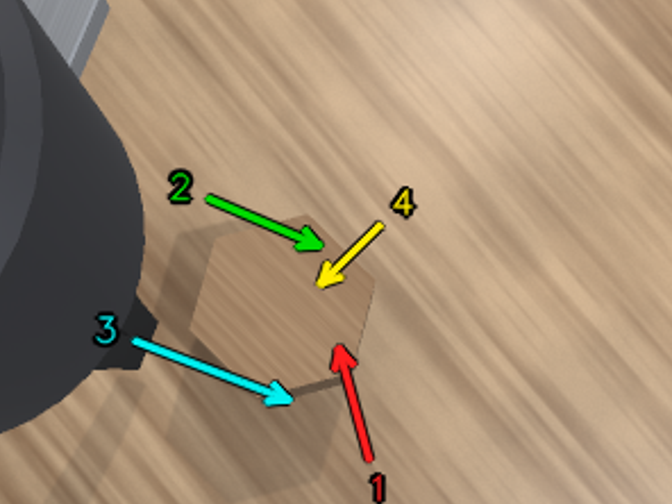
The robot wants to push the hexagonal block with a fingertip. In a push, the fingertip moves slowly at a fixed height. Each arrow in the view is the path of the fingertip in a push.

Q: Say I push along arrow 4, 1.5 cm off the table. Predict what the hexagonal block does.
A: It slides along with almost no turn.
